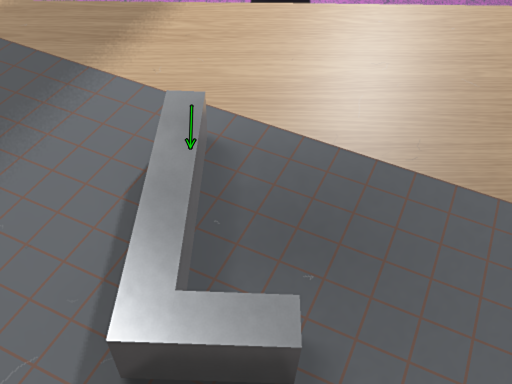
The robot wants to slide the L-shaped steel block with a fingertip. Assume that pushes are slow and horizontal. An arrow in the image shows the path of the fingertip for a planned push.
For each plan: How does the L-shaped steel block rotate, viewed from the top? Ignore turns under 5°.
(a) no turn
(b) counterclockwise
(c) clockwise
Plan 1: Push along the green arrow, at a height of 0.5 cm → a
